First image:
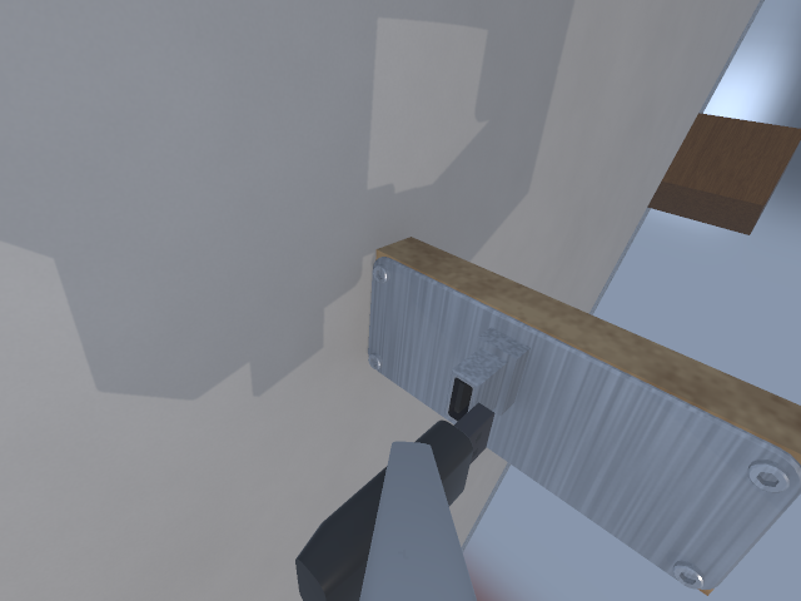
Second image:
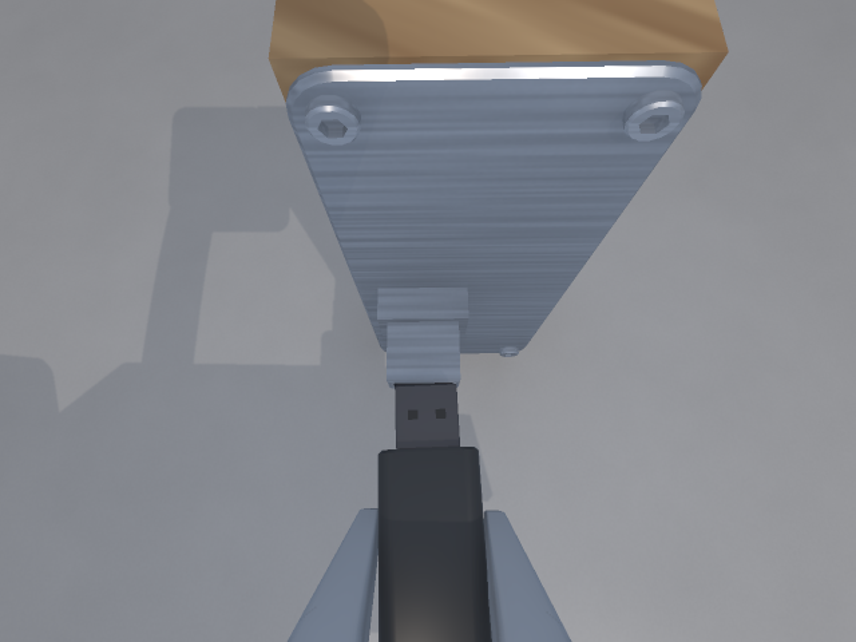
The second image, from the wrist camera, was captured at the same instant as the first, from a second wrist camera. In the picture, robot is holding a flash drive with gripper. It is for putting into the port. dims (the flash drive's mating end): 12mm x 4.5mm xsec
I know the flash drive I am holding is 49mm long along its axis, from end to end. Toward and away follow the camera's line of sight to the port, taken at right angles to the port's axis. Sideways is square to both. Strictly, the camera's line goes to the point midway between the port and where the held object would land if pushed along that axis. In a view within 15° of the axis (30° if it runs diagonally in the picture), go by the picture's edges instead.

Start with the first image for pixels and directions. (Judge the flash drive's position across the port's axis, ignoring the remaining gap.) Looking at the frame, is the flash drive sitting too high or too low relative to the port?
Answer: Too low
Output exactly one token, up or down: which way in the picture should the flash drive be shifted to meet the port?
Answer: up
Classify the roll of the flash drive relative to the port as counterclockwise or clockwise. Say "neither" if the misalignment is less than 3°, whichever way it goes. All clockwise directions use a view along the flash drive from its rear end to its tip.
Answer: neither
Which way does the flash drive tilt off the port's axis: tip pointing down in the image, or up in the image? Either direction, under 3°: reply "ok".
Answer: ok
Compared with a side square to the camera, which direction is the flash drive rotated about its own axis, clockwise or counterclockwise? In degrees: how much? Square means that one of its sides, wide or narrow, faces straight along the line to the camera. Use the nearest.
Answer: 20.8° counterclockwise
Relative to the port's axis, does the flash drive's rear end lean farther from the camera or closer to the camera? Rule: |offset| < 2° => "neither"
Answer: neither
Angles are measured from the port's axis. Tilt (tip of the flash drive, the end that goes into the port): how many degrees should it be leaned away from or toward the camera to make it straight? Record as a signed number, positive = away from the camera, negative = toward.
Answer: 1.5°
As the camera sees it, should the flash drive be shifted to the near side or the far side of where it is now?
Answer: the far side
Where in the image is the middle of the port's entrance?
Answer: (460, 401)
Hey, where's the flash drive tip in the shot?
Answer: (482, 425)
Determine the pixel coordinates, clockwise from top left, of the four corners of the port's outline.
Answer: (455, 376), (473, 387), (464, 426), (447, 414)
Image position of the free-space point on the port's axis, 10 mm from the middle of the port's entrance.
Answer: (434, 422)
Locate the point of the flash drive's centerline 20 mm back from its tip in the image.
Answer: (428, 479)
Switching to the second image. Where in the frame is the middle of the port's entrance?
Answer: (423, 385)
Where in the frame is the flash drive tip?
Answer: (425, 386)
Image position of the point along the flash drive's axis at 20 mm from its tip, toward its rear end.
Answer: (429, 494)
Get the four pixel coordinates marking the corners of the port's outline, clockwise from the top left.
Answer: (393, 383), (454, 382), (452, 387), (394, 387)
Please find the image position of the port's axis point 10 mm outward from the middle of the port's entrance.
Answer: (424, 432)
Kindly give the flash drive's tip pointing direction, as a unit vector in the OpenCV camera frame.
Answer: [-0.04, -0.95, 0.32]
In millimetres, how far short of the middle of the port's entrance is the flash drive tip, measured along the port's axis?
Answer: 2 mm
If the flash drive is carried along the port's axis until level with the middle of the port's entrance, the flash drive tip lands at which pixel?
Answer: (425, 377)
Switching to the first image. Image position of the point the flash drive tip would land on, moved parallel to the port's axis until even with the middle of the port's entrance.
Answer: (486, 421)
